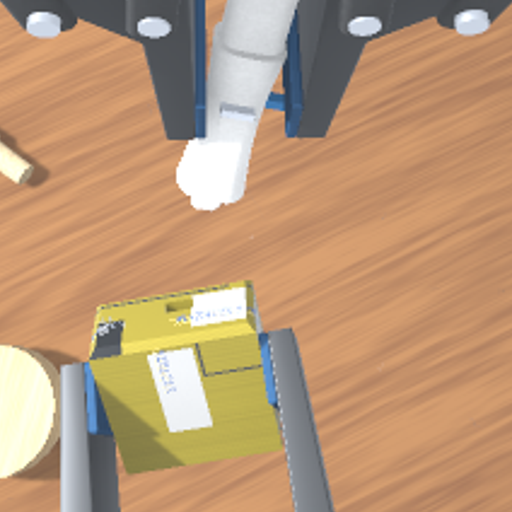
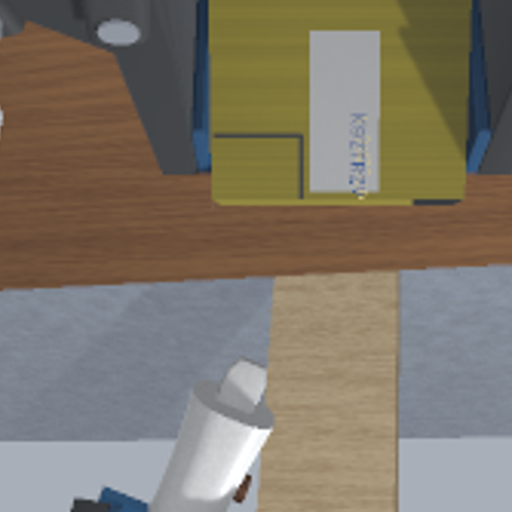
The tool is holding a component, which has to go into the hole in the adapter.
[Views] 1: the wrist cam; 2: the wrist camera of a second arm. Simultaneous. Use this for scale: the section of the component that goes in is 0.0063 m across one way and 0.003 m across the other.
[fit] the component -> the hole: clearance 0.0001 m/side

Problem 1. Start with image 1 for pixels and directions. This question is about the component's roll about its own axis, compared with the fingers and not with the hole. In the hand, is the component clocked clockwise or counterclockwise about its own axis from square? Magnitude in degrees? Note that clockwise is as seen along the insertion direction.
Unclear from this view: probably between 16.0° clockwise and 15.0° counterclockwise. A closer look or another angle would help.

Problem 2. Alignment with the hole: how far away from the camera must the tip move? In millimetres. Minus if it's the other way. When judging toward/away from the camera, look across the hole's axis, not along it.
6

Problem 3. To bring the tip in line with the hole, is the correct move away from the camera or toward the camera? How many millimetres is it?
away, 6 mm

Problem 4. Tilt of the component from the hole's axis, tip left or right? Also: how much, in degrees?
left, 21.7°

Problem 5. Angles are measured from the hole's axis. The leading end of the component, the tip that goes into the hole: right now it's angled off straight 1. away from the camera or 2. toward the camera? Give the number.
1

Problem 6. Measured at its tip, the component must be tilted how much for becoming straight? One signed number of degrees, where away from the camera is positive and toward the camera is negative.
-12.5°

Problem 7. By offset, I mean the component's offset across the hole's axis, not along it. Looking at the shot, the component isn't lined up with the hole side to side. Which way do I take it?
Left

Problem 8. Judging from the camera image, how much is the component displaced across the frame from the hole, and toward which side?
11 mm toward the right

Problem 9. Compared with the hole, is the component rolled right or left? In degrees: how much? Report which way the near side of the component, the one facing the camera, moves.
Unclear from this view: probably between 24.0° left and 7.0° right. A closer look or another angle would help.

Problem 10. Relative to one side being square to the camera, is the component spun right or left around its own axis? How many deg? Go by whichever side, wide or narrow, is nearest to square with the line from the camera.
Unclear from this view: somewhere between 5.0° left and 26.0° right. I'd look again from closer, or from another side.
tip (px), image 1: [203, 206]
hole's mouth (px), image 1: [179, 305]
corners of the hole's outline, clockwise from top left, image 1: [165, 303], [193, 298], [193, 308], [164, 313]
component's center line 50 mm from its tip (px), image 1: [261, 3]
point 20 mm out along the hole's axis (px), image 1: [159, 234]
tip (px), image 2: [252, 362]
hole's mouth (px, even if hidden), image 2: [324, 186]
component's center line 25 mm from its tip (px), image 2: [190, 502]
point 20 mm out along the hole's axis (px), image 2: [323, 305]
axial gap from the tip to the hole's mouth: 28 mm
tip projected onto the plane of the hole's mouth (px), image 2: [251, 194]
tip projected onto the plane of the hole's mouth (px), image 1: [228, 308]
